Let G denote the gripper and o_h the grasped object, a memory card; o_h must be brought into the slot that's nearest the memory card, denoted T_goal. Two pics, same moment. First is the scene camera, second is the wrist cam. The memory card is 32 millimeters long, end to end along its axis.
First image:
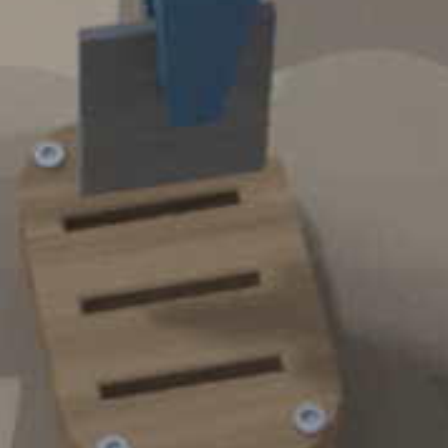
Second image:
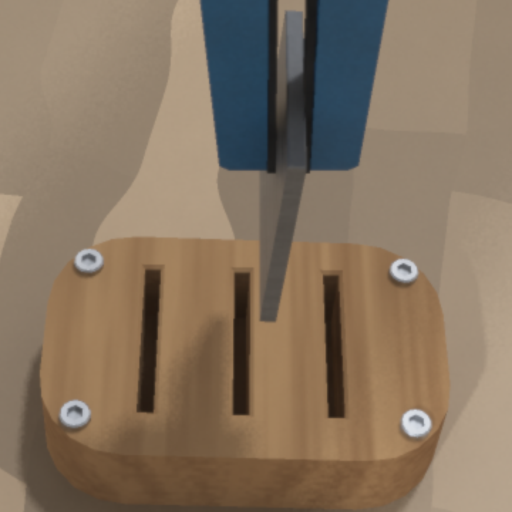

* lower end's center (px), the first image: (171, 178)
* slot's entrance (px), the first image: (171, 290)
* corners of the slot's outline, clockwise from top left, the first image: (80, 297), (258, 268), (262, 283), (83, 312)
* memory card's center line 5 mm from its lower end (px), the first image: (172, 154)
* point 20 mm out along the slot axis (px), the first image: (171, 208)
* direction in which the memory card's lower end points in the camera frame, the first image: [0.08, 0.63, 0.77]
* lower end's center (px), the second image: (267, 244)
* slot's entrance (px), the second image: (241, 339)
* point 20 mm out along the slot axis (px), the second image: (248, 257)
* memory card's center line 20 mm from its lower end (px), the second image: (284, 150)
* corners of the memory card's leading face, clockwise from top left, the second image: (259, 172), (274, 173), (275, 323), (259, 322)
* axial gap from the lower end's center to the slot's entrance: 23.6 mm
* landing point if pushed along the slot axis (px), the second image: (257, 342)
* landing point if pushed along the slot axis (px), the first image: (171, 276)

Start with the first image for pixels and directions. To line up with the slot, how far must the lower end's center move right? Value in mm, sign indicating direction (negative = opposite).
0.0

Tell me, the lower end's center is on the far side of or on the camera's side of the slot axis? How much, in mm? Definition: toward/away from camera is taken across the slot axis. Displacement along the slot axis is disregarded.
2.3 mm to the far side

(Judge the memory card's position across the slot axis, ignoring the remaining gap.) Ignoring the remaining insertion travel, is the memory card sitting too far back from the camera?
Yes.

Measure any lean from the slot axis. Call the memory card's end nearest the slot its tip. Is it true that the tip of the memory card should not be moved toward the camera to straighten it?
Yes

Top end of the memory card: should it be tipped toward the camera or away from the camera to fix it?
toward

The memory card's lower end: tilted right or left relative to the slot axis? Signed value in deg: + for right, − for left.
-1

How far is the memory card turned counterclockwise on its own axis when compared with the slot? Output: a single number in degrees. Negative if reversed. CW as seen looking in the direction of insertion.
0
